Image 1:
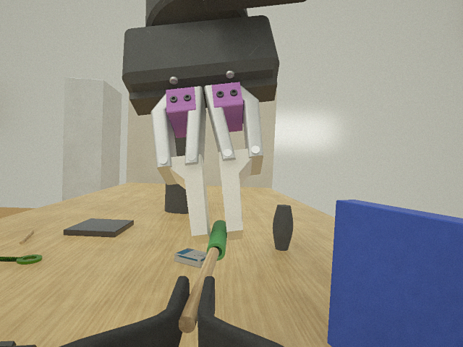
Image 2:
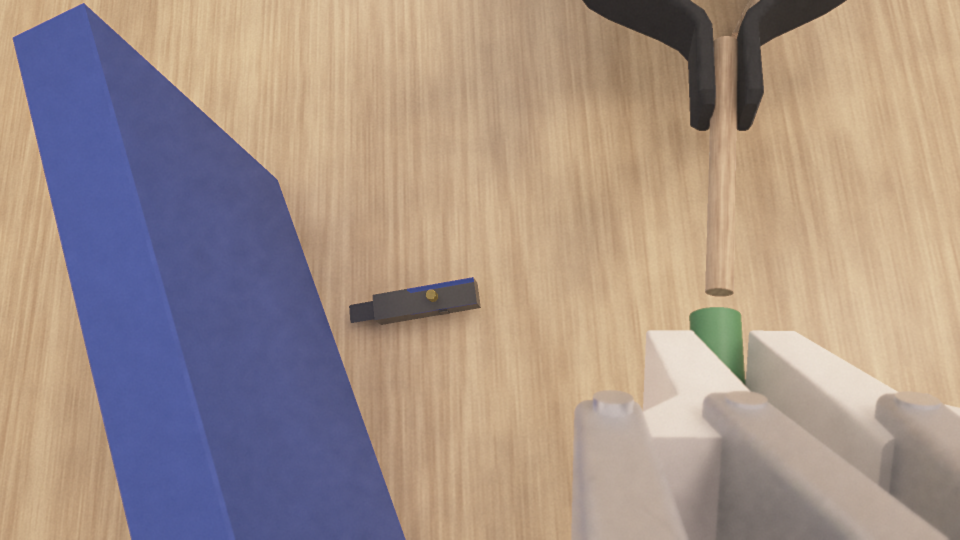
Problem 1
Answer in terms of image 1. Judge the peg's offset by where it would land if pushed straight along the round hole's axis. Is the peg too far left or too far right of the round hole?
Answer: left

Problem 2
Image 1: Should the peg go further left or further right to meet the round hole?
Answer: right

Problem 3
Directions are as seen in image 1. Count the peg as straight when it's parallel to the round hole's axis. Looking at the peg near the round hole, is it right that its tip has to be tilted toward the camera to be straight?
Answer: Yes

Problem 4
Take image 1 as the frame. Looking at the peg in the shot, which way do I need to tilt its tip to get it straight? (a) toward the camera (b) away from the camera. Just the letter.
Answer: a

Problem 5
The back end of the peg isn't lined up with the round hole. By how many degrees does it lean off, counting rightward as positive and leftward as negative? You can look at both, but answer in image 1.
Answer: -3.8°

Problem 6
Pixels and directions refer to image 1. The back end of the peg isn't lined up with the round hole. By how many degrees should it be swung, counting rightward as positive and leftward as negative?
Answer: +3.8°

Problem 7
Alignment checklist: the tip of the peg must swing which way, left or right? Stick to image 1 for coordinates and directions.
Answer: left

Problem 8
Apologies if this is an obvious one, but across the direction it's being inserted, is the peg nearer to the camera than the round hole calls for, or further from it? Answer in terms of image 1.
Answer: nearer
